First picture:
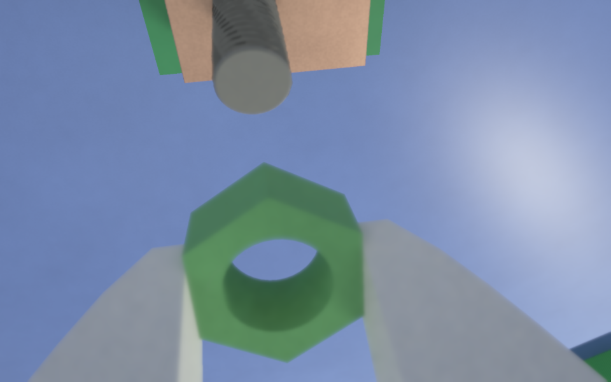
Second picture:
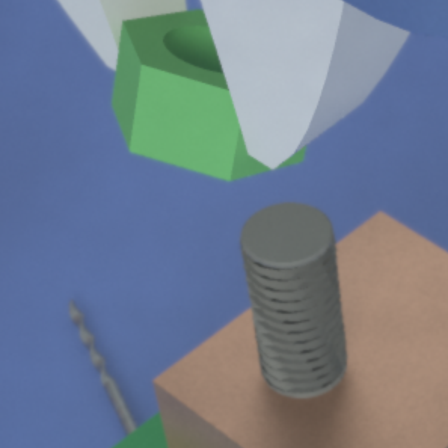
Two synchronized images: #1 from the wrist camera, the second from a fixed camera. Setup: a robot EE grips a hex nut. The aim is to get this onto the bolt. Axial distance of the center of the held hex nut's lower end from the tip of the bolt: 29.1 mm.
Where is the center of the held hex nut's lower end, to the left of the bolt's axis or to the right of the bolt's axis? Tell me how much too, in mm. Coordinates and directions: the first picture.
Right, 0.4 mm
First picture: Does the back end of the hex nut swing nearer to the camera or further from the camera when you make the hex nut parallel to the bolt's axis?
Further
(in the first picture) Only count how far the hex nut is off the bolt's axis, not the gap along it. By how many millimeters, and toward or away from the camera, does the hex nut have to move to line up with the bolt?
12.8 mm toward the camera.
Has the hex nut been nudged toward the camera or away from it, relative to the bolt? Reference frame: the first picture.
Away from it
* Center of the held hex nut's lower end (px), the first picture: (273, 240)
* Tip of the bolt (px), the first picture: (253, 83)
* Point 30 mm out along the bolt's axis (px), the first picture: (265, 194)
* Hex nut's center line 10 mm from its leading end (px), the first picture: (276, 273)
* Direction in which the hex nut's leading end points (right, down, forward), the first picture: [-0.12, -0.41, 0.90]
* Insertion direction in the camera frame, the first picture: [-0.14, -0.71, 0.69]
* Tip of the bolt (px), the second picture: (286, 231)
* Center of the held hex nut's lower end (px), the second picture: (207, 134)
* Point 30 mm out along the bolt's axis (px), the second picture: (267, 88)
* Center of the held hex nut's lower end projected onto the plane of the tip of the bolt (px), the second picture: (230, 274)
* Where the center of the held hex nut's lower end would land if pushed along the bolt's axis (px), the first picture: (260, 134)
